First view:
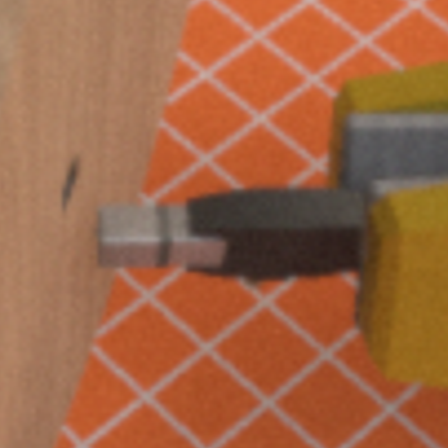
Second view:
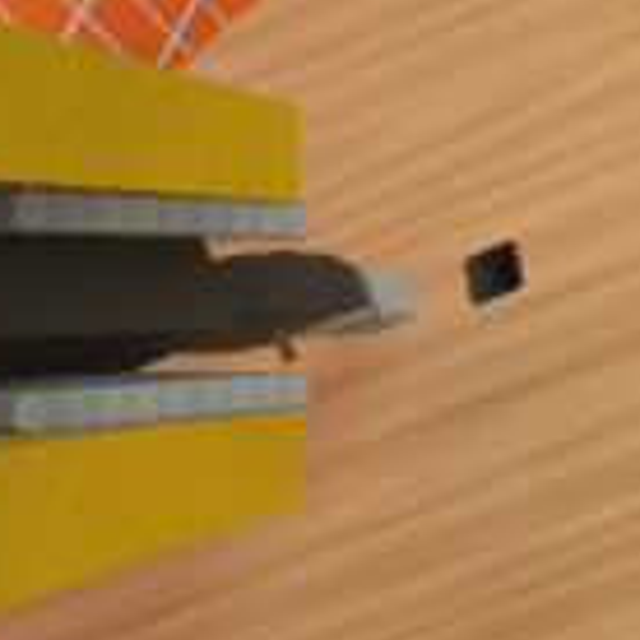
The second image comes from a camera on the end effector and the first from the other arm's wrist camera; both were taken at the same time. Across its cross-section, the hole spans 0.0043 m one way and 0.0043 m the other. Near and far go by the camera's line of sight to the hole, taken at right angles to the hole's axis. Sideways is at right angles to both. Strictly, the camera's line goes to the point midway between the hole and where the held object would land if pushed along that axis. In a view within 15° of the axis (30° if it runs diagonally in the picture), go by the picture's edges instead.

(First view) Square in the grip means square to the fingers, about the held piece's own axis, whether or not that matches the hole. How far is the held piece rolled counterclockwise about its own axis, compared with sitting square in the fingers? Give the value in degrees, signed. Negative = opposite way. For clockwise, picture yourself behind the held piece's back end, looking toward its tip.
+22.6
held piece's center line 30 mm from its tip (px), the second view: [91, 306]
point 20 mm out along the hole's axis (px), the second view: [304, 179]
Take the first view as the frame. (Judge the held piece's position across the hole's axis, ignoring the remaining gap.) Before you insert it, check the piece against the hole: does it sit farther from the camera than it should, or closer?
Farther
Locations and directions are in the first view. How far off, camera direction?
5.9 mm too far from the camera.
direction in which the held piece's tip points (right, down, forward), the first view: [-1.00, 0.01, -0.03]
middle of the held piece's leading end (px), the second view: [385, 300]
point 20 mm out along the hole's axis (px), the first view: [305, 244]
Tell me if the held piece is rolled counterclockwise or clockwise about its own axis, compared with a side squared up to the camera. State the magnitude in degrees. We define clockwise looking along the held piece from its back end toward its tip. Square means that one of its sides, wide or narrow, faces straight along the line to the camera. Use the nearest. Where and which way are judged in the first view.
Can't tell exactly from this view: somewhere between 44.0° clockwise and 1.0° clockwise. A closer look or another angle would help.
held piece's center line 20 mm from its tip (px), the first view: [331, 233]
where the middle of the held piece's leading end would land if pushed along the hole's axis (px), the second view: [409, 310]
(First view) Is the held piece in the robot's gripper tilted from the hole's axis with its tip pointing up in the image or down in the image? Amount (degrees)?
down, 15.9°
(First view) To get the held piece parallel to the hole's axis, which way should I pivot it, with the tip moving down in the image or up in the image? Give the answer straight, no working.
up
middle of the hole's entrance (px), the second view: [493, 273]
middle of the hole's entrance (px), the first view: [70, 182]
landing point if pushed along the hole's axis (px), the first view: [68, 228]
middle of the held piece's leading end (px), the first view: [98, 236]
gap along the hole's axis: 2.7 mm
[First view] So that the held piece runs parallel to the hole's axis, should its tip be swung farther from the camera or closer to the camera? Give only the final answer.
farther
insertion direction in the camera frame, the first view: [-0.95, -0.25, 0.19]
